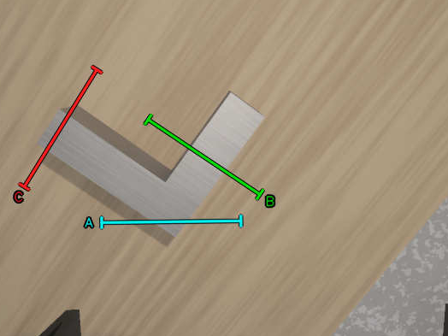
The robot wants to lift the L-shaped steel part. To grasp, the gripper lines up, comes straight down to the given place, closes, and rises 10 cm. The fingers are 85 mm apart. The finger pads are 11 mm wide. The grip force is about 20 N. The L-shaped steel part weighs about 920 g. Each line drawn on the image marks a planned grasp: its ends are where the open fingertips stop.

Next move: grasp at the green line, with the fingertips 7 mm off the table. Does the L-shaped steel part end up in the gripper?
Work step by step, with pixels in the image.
Open fingertips: [148, 119] and [259, 194]
Way in: clear.
The fingers overlap it by 24 mm from their tips.
Width at the pads: 23 mm
Once gripped, the pads press on it head-on.
Weight: about 920 g
Center of mass: [160, 159], 27 mm horizontally from the middle of where it's gripped
The pads can hold that.
Answer: Yes.
